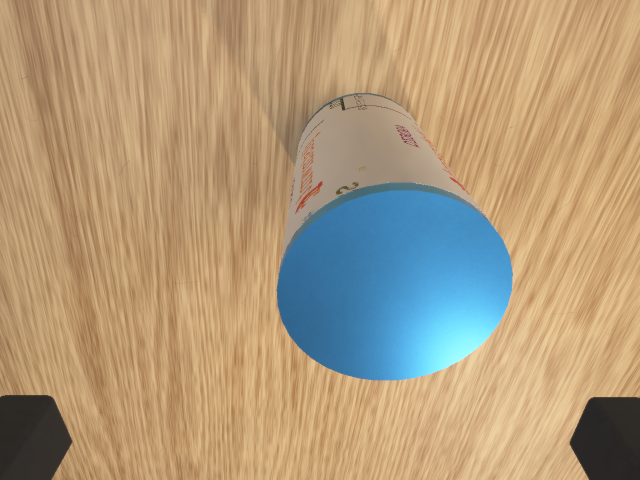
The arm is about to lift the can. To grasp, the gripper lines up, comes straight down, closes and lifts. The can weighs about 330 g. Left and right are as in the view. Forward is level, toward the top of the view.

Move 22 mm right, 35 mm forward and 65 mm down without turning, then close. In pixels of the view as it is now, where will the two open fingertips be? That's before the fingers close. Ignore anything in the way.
(216, 156) and (574, 157)

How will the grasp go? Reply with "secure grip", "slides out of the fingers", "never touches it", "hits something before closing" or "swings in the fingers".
slides out of the fingers

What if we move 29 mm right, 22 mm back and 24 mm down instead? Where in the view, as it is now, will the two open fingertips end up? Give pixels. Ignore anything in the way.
(234, 399) and (614, 400)

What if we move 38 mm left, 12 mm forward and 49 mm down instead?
(9, 250) and (374, 251)
